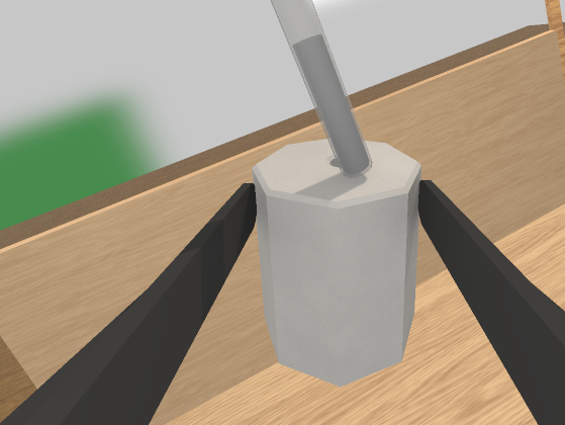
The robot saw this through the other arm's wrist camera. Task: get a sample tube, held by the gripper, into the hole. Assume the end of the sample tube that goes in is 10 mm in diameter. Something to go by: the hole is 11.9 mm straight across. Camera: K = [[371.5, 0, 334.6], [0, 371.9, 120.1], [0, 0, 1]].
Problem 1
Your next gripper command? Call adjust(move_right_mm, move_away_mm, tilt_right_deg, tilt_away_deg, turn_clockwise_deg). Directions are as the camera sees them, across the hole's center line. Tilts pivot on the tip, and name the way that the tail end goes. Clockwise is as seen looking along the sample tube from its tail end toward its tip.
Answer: adjust(-3.3, 11.8, 19, 6, 0)
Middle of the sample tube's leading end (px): (357, 169)
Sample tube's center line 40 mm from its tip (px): (308, 44)
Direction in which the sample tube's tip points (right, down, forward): [0.35, 0.88, 0.33]
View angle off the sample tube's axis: 62°
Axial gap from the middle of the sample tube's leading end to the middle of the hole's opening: 1.7 mm
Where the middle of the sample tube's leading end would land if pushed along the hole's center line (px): (357, 174)
